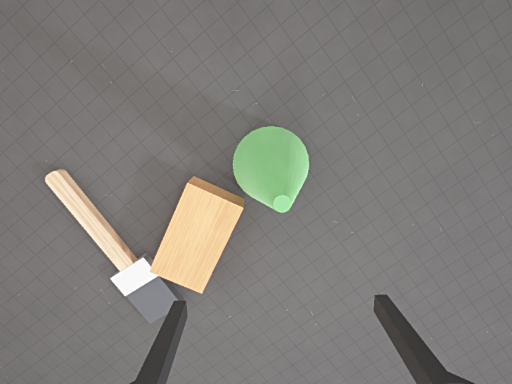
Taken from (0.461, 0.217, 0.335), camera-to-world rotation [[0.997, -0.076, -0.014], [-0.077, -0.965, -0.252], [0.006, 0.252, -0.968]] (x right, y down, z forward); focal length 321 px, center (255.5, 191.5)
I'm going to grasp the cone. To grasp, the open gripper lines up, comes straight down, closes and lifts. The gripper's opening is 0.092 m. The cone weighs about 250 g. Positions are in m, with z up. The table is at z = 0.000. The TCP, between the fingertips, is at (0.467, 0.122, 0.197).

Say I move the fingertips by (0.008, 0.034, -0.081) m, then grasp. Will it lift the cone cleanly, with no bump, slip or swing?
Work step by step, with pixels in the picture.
Open fingertips: (215, 197) and (345, 193)
Their height above the table: 0.116 m
Way in: clear.
The fingers overlap it by 0.026 m from their tips.
Width at the pads: 0.023 m
Once gripped, the pads press on it about 15° from head-on.
Weight: about 250 g
Center of mass: (273, 172), 0.002 m horizontally from the middle of where it's gripped
The pads can hold that.
Answer: Yes.

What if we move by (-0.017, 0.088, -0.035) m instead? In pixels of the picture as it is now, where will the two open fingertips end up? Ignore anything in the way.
(146, 125) and (320, 120)

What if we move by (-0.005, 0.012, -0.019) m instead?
(182, 268) and (352, 263)
